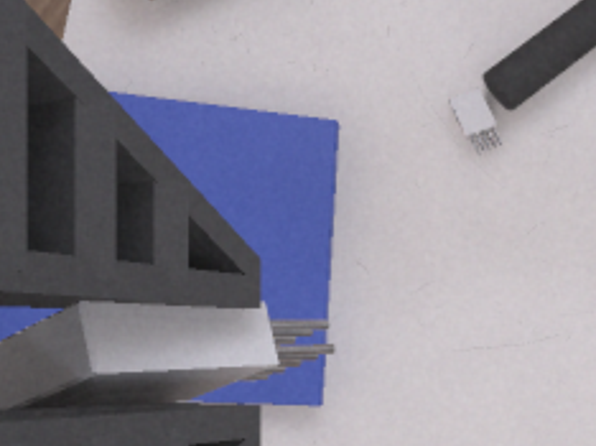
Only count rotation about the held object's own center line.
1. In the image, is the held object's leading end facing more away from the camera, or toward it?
Away
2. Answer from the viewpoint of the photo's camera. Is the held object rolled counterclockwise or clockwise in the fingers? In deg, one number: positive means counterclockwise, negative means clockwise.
15.7
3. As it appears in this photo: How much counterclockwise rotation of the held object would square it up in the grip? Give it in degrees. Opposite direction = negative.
-15.7
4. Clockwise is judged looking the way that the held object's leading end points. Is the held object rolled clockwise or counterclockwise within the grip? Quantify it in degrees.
Counterclockwise, 15.7°
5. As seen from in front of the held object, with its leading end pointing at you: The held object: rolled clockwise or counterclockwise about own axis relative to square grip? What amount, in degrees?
Clockwise, 15.7°
